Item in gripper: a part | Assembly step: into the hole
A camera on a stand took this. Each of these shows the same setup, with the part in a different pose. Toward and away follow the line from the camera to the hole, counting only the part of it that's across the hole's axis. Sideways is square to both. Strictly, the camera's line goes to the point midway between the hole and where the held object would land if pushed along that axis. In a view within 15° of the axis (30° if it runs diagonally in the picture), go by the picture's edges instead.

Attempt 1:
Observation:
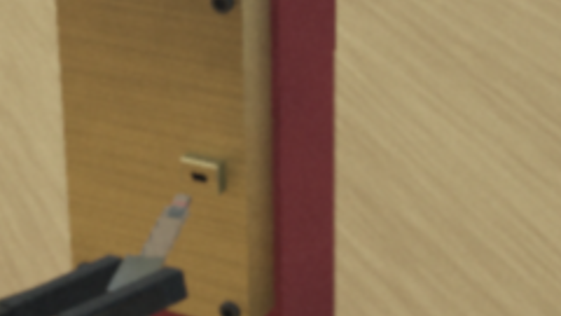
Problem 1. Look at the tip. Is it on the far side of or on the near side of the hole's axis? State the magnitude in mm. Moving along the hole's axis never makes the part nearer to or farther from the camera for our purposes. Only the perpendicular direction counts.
Near side, 1 mm
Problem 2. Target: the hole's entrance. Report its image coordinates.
(199, 177)
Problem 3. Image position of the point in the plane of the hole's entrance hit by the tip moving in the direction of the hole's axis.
(205, 179)
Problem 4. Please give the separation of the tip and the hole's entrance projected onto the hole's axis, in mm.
12 mm

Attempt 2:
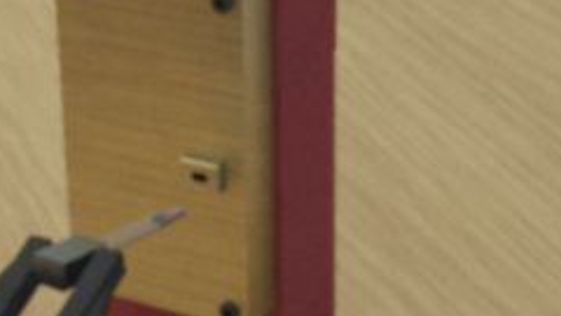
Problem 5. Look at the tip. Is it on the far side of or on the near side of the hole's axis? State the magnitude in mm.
Far side, 4 mm
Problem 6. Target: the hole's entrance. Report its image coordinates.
(199, 177)
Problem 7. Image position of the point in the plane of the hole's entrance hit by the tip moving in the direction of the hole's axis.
(199, 194)
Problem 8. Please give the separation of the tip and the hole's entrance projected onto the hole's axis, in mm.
11 mm

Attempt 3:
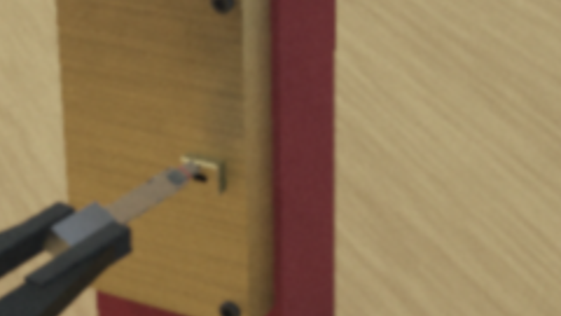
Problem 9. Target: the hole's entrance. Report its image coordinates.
(199, 177)
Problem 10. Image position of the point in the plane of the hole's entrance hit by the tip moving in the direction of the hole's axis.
(195, 165)
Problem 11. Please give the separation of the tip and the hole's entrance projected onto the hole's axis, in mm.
0 mm

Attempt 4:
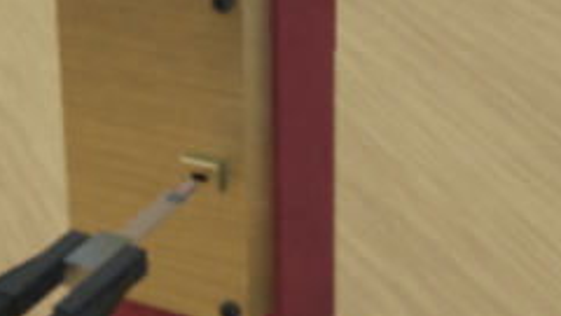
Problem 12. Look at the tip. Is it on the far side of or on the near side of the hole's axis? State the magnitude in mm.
0 mm
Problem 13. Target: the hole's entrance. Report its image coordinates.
(199, 177)
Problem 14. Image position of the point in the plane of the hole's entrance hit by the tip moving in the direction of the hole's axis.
(199, 177)
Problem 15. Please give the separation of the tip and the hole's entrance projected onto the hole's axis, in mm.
5 mm

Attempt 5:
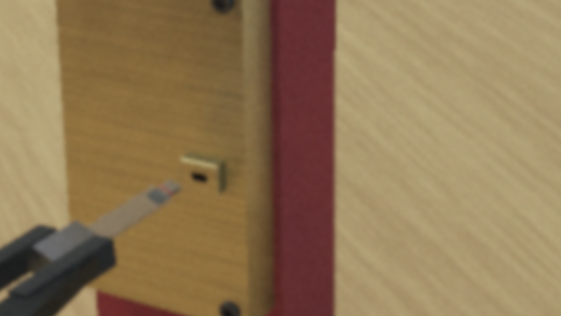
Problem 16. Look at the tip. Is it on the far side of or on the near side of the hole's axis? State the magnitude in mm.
Far side, 2 mm
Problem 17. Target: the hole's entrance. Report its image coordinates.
(199, 177)
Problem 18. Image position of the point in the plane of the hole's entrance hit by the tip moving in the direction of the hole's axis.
(189, 173)
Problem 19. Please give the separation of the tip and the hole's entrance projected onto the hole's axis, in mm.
8 mm

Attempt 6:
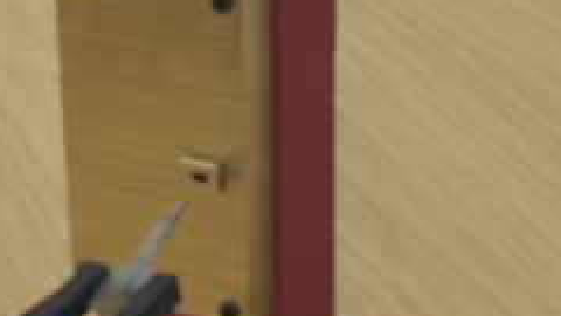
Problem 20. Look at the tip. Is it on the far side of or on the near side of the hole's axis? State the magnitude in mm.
Far side, 2 mm
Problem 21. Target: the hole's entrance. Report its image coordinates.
(199, 177)
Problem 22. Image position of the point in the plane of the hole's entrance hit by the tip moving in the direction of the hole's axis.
(199, 187)
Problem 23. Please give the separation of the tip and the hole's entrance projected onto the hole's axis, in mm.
11 mm
